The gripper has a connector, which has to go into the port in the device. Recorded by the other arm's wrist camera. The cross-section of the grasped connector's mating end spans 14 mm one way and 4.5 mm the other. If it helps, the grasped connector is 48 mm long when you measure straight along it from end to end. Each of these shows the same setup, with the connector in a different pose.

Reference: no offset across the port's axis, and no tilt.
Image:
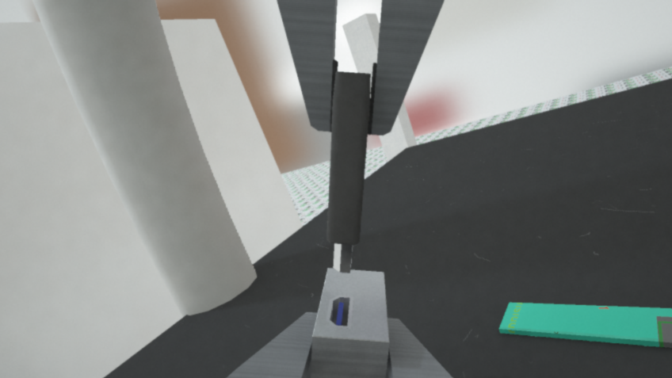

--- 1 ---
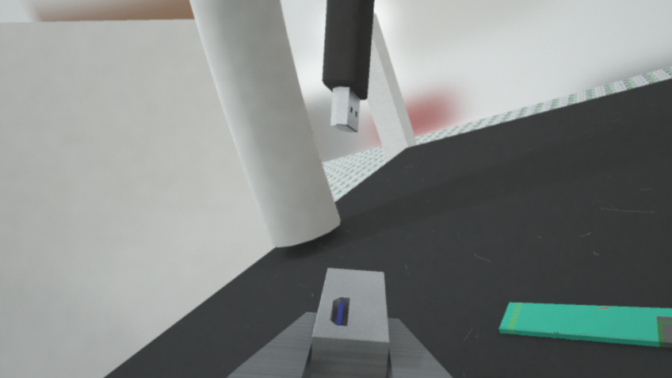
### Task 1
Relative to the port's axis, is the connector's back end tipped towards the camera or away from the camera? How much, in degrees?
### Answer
Away, 12.5°

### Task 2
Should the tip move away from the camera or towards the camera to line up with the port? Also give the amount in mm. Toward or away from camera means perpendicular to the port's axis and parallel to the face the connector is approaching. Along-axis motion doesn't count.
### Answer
Towards, 4.5 mm

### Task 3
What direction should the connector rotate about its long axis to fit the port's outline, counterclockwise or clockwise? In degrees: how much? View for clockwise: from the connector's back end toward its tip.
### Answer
Counterclockwise, 9.8°

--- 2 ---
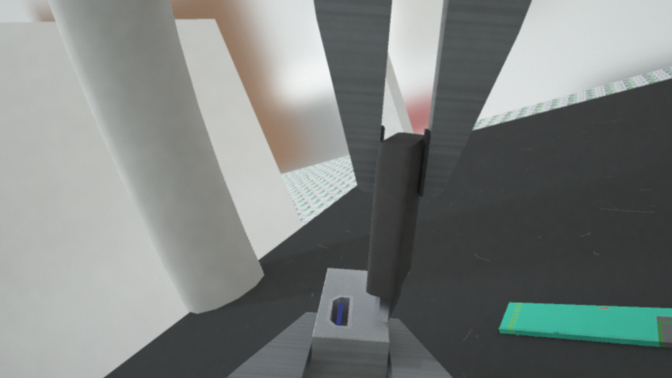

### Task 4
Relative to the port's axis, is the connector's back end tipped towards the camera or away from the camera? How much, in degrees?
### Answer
Towards, 2.9°

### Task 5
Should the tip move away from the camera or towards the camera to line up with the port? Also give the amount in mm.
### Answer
Towards, 1.1 mm

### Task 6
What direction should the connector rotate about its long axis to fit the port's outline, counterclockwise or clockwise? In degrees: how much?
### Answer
Counterclockwise, 18.3°

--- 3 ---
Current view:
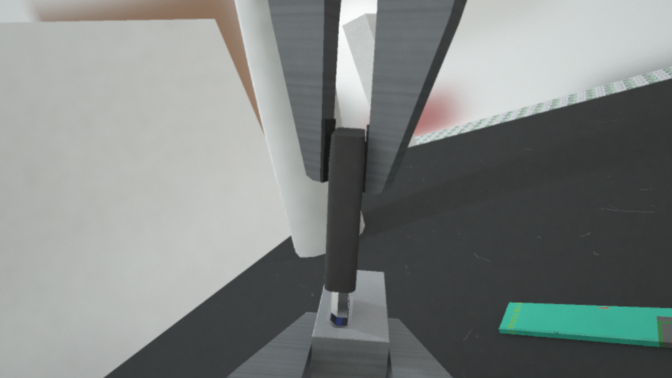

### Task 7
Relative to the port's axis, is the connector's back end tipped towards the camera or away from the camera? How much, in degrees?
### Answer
Away, 0.2°

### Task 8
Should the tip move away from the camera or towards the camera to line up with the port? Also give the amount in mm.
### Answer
Towards, 0.1 mm

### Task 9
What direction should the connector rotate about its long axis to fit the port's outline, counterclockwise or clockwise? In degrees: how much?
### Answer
0.0°

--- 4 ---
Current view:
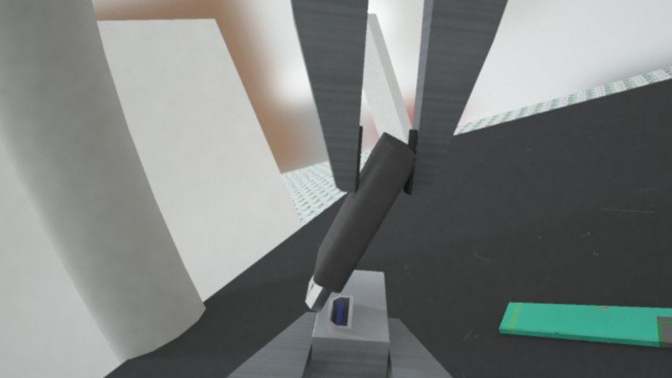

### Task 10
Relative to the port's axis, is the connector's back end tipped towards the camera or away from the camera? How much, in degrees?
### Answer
Towards, 3.6°

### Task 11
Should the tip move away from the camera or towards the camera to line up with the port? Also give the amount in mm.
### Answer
Towards, 0.5 mm

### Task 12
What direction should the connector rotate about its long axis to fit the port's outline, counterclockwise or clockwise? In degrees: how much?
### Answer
Clockwise, 2.9°

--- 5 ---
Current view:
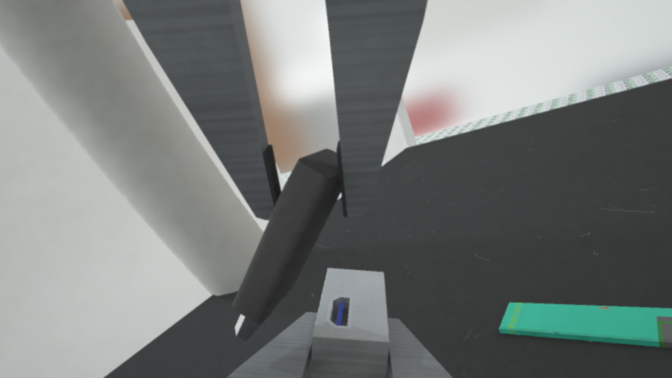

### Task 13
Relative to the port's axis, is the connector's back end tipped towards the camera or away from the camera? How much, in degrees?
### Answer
Towards, 8.9°

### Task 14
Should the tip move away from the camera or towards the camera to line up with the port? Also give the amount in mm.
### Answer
Away, 5.9 mm

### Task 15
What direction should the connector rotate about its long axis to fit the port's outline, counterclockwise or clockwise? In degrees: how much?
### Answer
Counterclockwise, 13.5°

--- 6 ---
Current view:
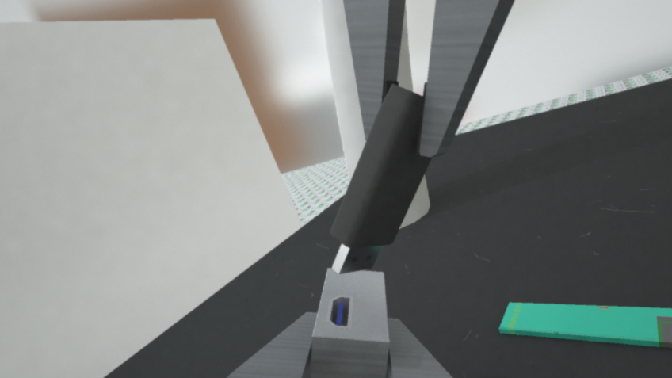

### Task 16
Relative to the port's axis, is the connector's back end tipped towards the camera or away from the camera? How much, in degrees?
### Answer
Towards, 0.4°

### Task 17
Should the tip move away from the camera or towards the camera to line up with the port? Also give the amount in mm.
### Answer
Towards, 0.3 mm

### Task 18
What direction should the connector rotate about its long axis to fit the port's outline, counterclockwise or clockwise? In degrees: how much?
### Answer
Counterclockwise, 41.8°

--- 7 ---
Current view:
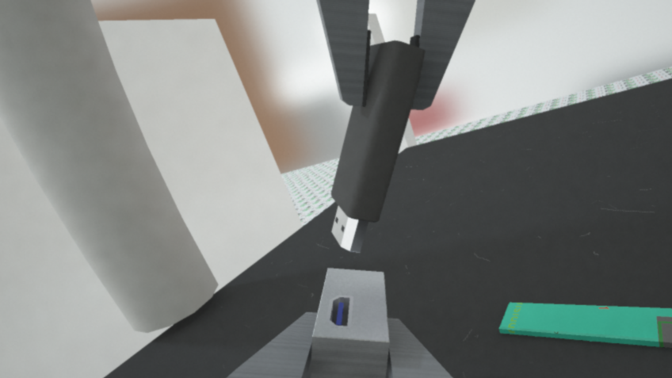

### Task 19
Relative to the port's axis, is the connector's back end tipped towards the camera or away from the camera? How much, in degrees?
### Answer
Away, 3.0°

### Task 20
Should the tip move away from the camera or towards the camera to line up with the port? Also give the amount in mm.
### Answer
Away, 2.4 mm

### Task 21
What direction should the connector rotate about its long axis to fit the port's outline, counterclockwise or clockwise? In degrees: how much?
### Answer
Clockwise, 18.6°
